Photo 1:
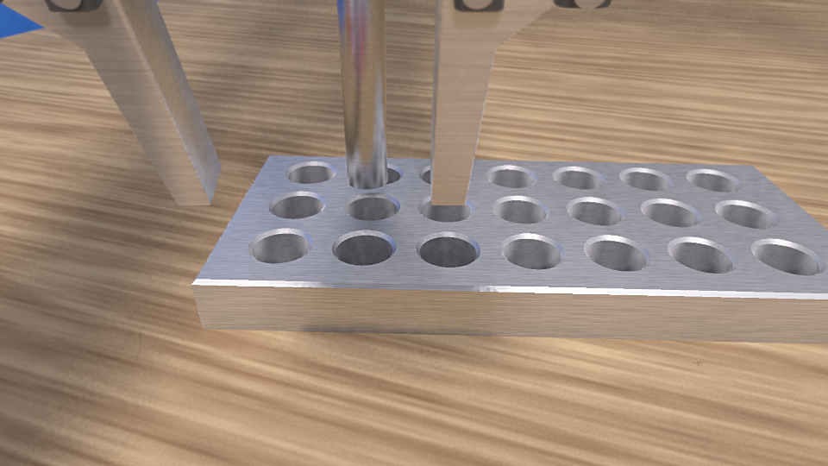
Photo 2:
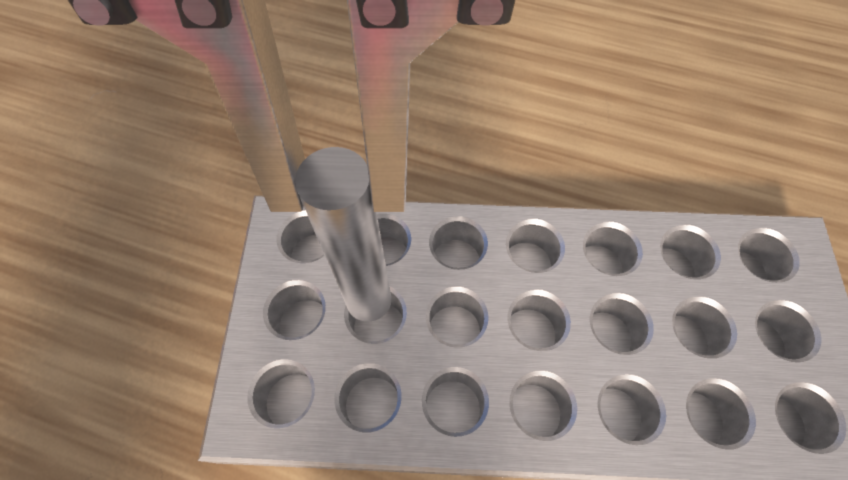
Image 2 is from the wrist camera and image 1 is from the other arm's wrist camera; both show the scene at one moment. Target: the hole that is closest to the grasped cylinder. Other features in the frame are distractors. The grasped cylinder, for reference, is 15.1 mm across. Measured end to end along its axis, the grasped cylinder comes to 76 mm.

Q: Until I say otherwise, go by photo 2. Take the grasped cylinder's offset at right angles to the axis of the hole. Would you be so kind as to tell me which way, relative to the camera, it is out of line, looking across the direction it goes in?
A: Away from the camera

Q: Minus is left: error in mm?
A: -0.9 mm
